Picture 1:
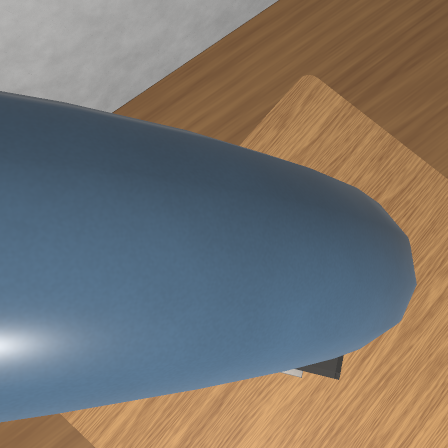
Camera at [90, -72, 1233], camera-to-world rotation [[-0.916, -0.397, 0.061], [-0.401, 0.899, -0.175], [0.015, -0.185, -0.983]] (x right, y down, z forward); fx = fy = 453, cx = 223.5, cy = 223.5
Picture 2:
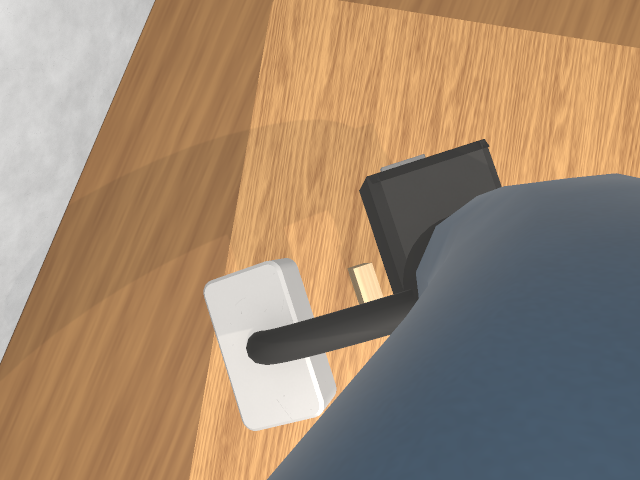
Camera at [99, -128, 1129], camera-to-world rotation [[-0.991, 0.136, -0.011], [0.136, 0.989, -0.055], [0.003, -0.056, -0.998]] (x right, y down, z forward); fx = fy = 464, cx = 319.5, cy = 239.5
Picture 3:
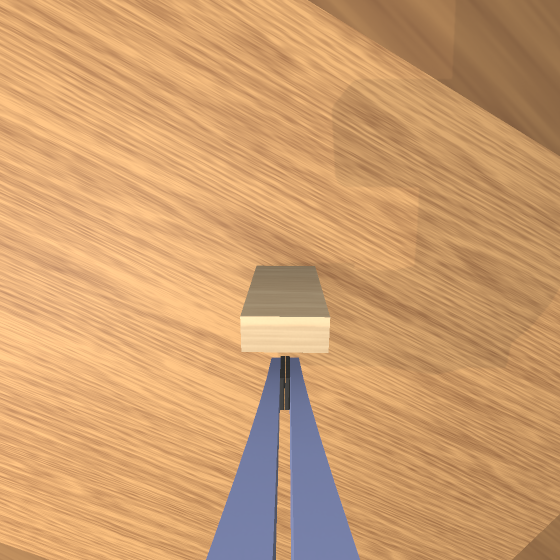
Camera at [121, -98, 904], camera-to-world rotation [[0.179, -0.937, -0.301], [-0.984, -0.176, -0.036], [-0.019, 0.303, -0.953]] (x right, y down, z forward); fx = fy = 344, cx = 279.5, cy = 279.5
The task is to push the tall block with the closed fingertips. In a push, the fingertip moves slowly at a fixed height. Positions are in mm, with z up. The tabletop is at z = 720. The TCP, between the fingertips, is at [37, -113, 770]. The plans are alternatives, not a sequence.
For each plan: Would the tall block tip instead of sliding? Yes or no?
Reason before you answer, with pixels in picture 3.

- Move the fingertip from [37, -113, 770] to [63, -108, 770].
Center of mass: [285, 300]
Path: [285, 370] to [285, 316]
The push is 50 mm up, and the edge of the base is 7 mm past the center of mass.
Tipping takes table friction over about 0.1, and most tables have more.
Answer: Yes

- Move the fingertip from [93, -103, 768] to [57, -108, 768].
Center of mass: [285, 300]
Path: [286, 243] to [283, 326]
The push is 48 mm up, and the edge of the base is 7 mm past the center of mass.
Tipping takes table friction over about 0.1, and most tables have more.
Answer: Yes
